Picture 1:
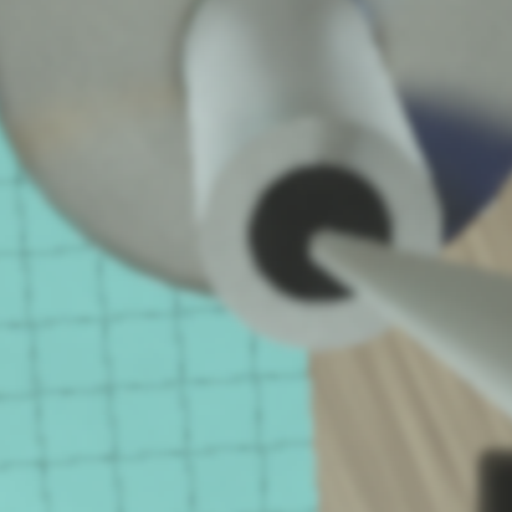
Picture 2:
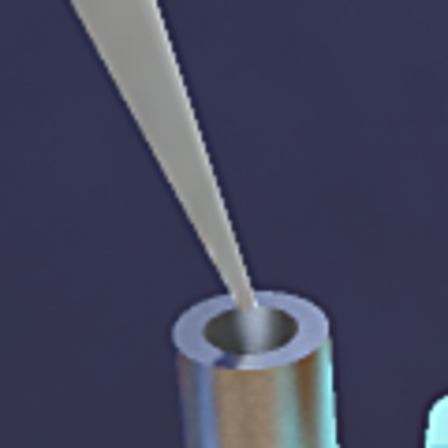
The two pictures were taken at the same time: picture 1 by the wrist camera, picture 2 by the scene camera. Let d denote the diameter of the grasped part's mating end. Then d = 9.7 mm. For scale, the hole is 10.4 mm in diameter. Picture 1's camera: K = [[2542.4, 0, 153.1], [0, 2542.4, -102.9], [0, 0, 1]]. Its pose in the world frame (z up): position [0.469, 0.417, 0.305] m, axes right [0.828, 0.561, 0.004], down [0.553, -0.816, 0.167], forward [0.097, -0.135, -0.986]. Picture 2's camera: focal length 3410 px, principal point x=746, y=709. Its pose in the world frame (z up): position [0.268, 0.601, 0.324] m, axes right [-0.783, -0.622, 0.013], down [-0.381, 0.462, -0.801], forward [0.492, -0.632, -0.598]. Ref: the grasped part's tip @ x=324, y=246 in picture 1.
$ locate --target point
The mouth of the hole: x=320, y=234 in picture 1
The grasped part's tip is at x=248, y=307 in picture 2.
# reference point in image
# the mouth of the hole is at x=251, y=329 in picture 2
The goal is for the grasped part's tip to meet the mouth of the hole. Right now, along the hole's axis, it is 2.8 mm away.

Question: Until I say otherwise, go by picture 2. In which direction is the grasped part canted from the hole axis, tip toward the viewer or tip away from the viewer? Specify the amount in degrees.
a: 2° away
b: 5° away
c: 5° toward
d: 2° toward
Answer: b
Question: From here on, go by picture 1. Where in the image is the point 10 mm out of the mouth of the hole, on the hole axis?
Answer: x=330, y=279
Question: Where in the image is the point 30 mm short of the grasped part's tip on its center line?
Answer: x=488, y=325
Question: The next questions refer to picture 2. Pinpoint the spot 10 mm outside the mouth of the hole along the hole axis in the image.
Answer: x=244, y=248
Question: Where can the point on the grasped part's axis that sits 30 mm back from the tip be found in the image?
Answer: x=149, y=79
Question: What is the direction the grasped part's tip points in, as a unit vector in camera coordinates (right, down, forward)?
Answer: [0.24, 0.70, 0.68]
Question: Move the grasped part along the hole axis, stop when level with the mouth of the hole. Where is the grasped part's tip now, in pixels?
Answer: x=250, y=329
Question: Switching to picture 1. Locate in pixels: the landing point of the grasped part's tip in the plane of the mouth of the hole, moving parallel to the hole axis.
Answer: x=321, y=234
